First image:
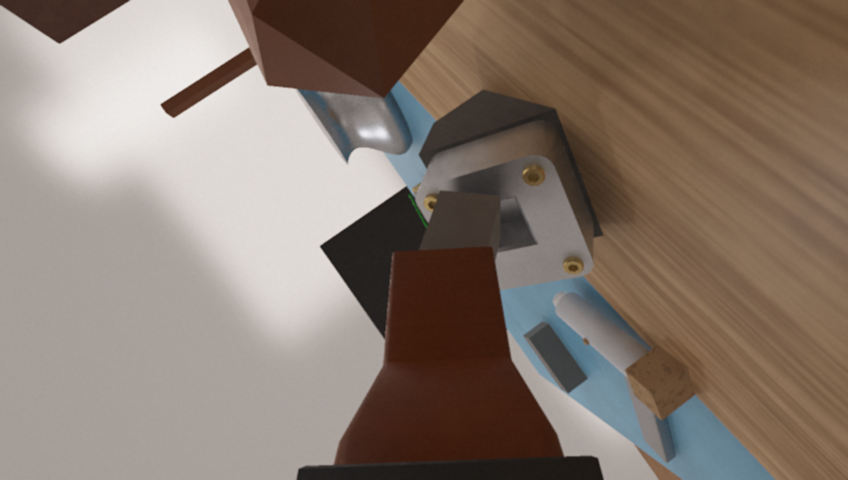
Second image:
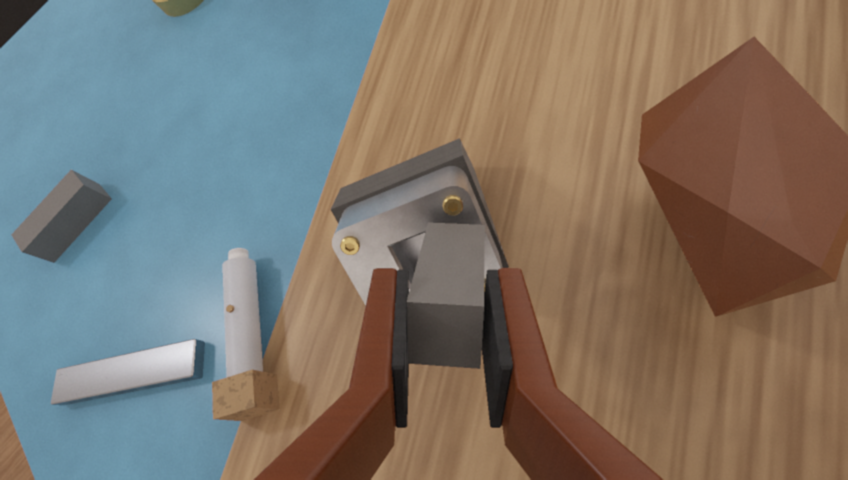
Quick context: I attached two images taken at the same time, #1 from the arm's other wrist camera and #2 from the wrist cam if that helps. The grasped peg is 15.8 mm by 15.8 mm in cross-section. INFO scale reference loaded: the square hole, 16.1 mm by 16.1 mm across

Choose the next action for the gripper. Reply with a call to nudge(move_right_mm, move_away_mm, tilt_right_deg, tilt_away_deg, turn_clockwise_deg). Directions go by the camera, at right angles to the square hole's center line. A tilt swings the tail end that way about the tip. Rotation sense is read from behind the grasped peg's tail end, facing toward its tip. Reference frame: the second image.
nudge(-8.7, 6.2, 6, 2, -23)
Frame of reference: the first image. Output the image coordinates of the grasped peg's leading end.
(471, 214)
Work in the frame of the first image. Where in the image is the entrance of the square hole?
(497, 227)
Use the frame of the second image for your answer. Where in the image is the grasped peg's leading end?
(455, 249)
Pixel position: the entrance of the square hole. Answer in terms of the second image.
(426, 259)
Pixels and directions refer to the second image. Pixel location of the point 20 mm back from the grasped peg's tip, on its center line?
(451, 284)
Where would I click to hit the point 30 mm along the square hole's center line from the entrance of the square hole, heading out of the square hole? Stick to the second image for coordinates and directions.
(425, 317)
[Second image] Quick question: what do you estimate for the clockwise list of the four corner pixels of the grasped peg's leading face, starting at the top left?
(428, 222), (484, 224), (482, 274), (428, 272)
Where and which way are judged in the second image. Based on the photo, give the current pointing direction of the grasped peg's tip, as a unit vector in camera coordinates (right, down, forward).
[0.11, -0.42, 0.90]
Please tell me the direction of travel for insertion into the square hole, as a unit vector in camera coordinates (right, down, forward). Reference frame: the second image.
[0.02, -0.44, 0.90]
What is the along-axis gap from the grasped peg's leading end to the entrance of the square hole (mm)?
5.6
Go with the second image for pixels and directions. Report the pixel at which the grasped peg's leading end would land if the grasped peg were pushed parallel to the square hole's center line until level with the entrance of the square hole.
(454, 240)
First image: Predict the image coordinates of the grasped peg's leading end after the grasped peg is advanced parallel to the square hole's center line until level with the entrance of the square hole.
(474, 202)
